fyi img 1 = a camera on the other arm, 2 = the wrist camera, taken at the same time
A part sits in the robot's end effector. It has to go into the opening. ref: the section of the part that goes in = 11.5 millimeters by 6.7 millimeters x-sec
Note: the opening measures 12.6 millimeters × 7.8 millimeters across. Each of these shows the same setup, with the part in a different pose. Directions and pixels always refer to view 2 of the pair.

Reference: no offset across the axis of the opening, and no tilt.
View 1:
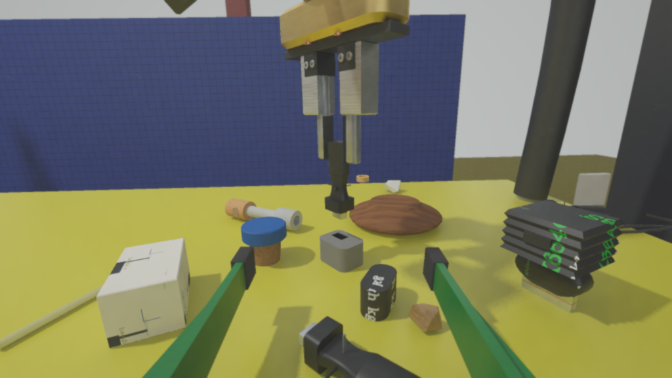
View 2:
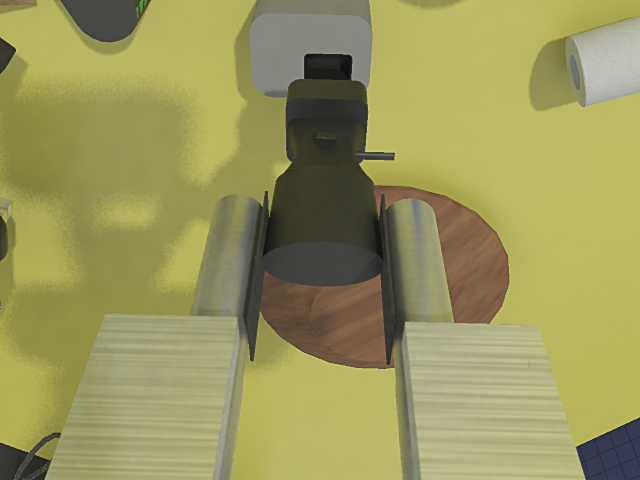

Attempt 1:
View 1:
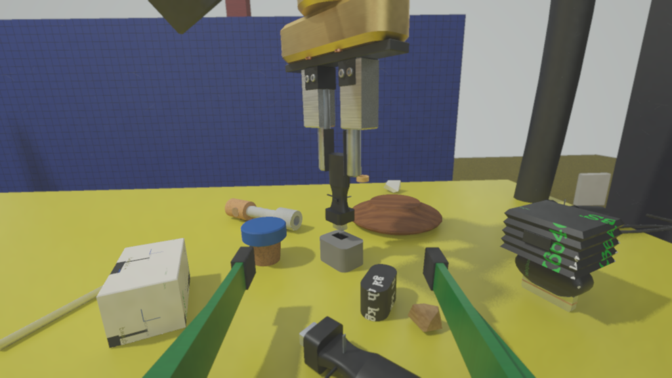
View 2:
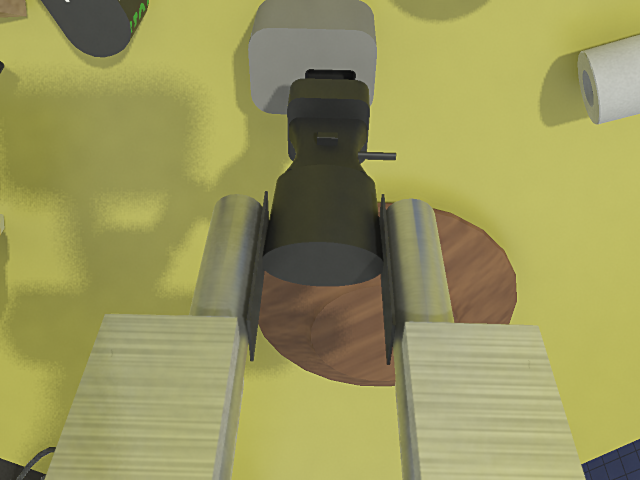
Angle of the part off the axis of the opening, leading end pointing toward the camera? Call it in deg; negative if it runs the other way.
0
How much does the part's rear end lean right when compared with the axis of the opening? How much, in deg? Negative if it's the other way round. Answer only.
0
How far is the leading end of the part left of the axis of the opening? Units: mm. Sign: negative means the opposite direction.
0
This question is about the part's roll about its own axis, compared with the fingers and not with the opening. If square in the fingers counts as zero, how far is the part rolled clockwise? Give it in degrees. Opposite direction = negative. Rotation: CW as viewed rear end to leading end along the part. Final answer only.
0
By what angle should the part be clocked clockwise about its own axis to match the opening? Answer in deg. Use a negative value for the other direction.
0
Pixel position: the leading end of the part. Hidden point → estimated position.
(329, 97)
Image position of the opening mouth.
(330, 84)
